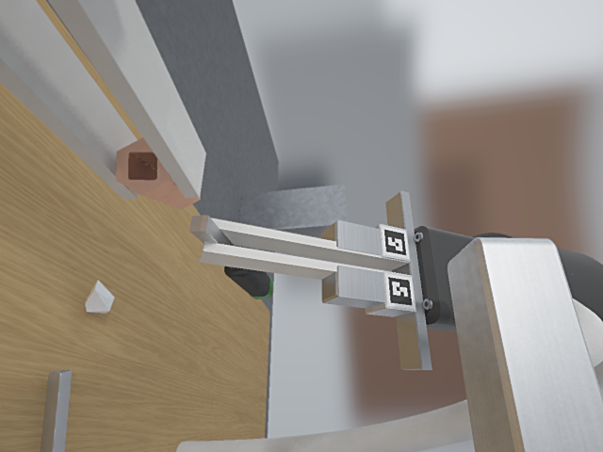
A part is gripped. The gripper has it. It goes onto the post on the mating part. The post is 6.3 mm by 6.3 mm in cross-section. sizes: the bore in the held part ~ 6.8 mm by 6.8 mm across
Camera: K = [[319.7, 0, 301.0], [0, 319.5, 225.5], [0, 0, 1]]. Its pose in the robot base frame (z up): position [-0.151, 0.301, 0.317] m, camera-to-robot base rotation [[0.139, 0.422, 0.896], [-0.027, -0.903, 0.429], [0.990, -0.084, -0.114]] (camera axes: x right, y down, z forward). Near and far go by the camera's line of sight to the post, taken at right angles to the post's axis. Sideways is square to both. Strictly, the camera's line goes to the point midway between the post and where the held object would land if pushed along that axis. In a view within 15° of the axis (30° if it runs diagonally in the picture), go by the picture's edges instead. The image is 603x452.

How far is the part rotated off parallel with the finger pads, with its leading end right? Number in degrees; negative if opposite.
-6
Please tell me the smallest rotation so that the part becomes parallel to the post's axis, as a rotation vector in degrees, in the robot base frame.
[0, -11, -22]
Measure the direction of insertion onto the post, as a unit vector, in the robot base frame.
[1.00, 0.00, -0.01]
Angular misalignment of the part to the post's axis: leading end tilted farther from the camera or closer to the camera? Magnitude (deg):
Farther, 24°
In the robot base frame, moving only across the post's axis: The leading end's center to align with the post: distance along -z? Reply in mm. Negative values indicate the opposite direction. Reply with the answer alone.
-1.6
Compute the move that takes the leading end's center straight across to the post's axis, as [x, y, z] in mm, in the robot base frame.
[0.0, -7.2, 1.6]
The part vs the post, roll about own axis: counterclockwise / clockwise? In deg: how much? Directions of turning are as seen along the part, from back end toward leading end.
Counterclockwise, 2°
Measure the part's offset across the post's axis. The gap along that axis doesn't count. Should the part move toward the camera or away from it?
toward
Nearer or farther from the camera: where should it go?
nearer
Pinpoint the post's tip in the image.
(199, 223)
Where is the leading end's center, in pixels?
(182, 189)
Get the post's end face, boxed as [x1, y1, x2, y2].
[189, 215, 208, 231]
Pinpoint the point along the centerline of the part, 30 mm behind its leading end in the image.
(146, 168)
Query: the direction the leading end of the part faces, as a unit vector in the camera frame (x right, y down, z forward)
[-0.08, 0.06, 1.00]
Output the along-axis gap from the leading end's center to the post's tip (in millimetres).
12.0 mm
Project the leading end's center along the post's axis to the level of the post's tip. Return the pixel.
(197, 206)
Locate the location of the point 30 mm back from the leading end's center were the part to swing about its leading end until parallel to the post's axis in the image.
(127, 127)
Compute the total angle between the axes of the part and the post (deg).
25°
